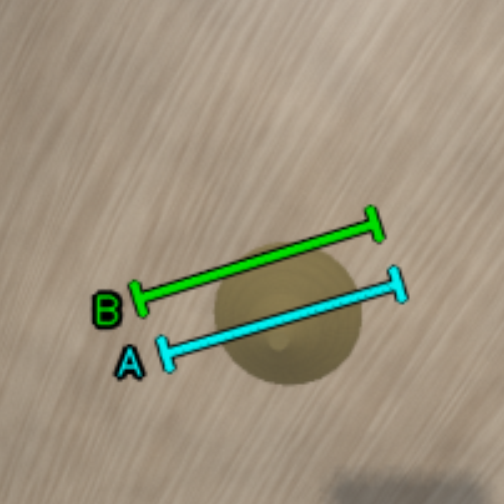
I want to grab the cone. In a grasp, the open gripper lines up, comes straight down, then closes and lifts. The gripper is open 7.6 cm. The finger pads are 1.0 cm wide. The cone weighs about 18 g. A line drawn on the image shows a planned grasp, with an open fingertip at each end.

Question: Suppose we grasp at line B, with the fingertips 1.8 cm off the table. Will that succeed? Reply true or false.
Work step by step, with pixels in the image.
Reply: Open fingertips: (138, 299) and (374, 224)
Way in: clear.
Between the pads: nothing. They close 0.8 cm to the side of it.
Answer: false
